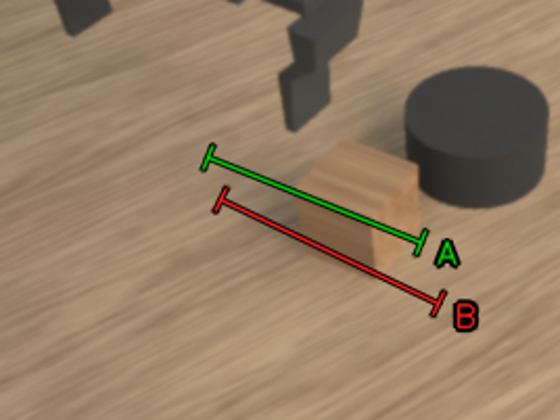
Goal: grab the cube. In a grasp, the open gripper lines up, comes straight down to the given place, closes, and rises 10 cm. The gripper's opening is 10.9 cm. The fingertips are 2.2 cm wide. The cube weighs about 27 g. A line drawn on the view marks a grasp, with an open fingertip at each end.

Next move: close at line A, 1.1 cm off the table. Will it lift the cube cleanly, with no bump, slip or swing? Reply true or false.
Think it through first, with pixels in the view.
Open fingertips: (208, 157) and (420, 242)
Way in: clear.
The fingers overlap it by 2.5 cm from their tips.
Width at the pads: 3.5 cm
Once gripped, the pads press on it head-on.
Weight: about 27 g
Center of mass: (359, 209), 0.2 cm horizontally from the middle of where it's gripped
The pads can hold that.
Answer: true
